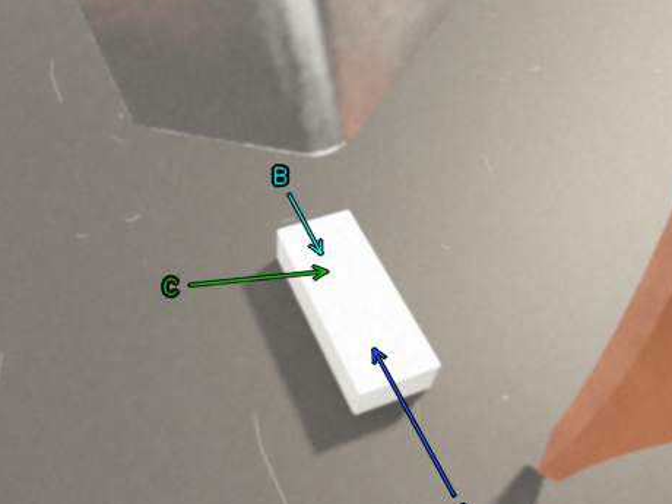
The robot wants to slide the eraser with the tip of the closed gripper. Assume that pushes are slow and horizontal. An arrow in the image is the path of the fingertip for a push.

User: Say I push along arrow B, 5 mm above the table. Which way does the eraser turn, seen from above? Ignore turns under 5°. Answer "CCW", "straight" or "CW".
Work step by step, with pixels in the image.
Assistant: The push goes from (289, 194) to (321, 253).
In the image, it goes mostly down.
The center of mass is at (351, 306).
The push's line passes through the center of mass.
Pushing down, through the center of mass, slides it with almost no turn.
Answer: straight
